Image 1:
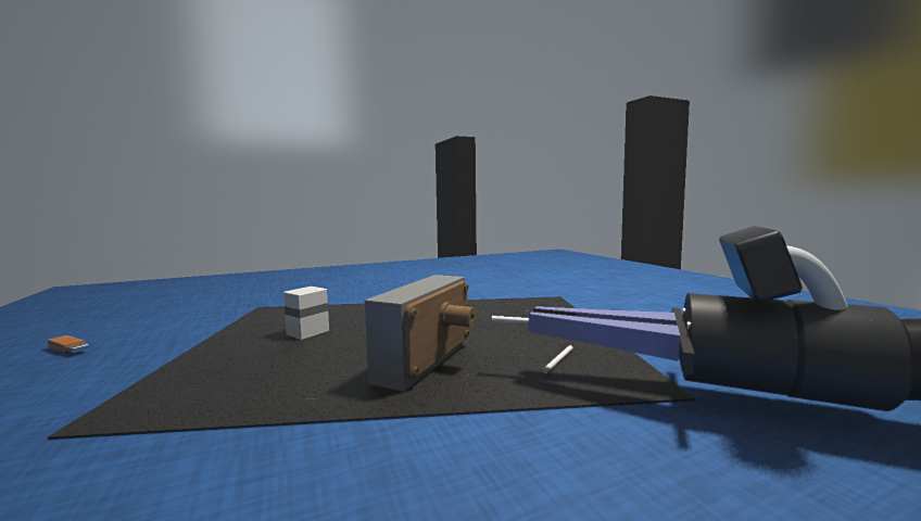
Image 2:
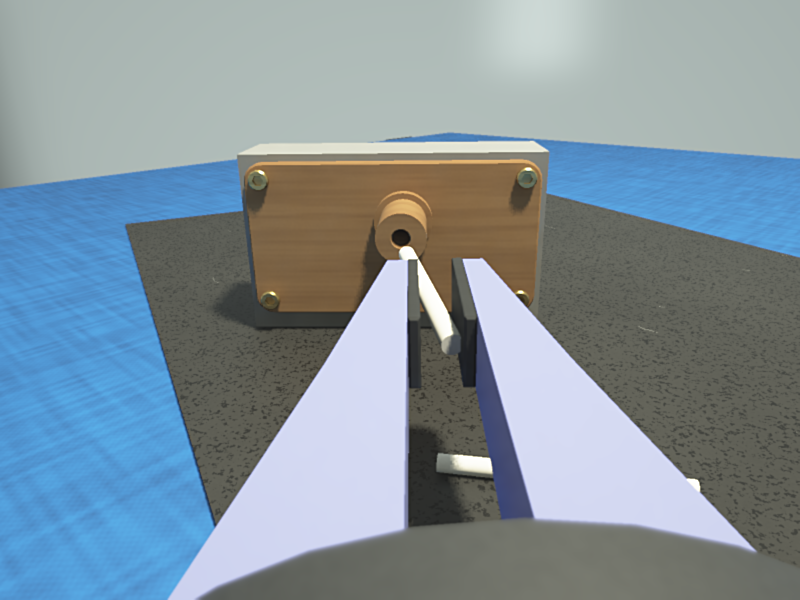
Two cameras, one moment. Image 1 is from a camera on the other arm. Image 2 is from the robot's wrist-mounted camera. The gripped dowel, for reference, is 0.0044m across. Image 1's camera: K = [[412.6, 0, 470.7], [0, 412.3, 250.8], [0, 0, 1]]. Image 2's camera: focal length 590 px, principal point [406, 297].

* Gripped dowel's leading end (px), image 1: [492, 318]
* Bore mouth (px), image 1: [472, 317]
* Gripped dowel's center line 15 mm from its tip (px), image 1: [511, 319]
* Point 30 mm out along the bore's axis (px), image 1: [508, 321]
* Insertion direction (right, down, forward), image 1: [-0.92, -0.04, 0.40]
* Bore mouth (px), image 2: [400, 238]
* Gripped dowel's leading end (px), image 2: [406, 254]
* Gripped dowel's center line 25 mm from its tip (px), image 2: [422, 284]
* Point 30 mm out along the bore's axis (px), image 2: [396, 269]
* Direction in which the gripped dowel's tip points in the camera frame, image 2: [-0.15, -0.36, 0.92]
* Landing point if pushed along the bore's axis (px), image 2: [407, 239]
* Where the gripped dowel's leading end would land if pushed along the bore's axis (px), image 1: [473, 316]

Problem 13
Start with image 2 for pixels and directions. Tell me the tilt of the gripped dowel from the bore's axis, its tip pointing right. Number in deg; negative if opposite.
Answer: -10

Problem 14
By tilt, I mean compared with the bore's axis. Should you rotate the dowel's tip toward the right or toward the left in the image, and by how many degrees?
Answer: Toward the right, 10°
